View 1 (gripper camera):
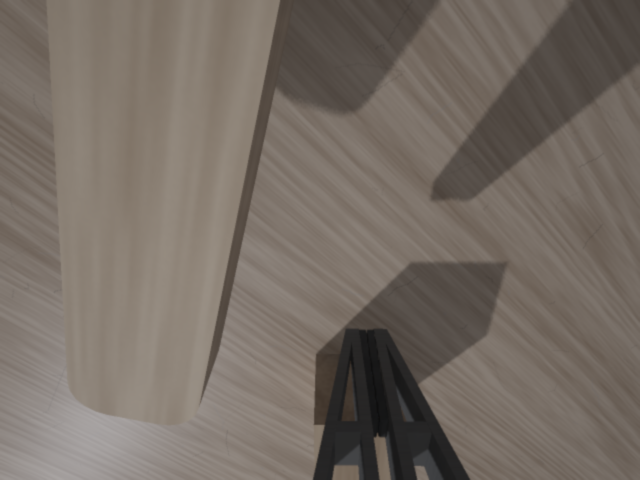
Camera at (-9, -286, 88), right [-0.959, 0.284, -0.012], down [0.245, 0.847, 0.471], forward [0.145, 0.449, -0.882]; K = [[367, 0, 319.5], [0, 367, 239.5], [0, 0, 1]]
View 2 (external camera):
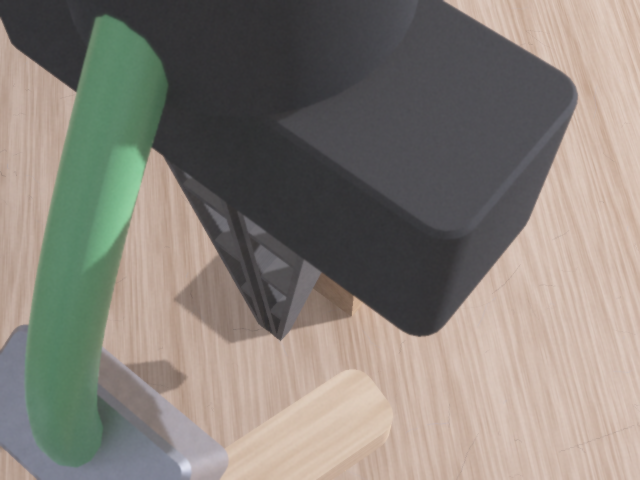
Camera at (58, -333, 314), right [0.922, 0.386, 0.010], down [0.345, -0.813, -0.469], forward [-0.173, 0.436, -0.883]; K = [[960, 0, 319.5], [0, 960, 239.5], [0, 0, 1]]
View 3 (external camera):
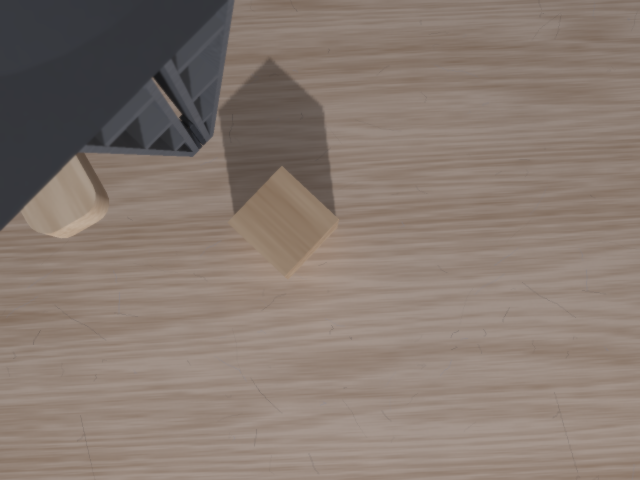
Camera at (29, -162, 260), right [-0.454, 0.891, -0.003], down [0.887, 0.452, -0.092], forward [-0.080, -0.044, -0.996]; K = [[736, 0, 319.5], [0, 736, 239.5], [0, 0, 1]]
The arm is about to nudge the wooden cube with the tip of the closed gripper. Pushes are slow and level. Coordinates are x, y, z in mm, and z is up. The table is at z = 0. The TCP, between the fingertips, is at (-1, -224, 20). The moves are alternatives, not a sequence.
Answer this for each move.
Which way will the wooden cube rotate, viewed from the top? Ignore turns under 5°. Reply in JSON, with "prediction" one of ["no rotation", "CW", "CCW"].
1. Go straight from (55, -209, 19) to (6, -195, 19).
{"prediction": "CW"}
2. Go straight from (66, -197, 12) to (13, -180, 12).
{"prediction": "CCW"}
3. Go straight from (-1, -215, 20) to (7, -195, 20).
{"prediction": "no rotation"}
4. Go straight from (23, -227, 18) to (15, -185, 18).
{"prediction": "CCW"}
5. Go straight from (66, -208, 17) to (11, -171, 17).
{"prediction": "CCW"}
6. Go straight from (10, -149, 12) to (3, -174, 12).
{"prediction": "CCW"}
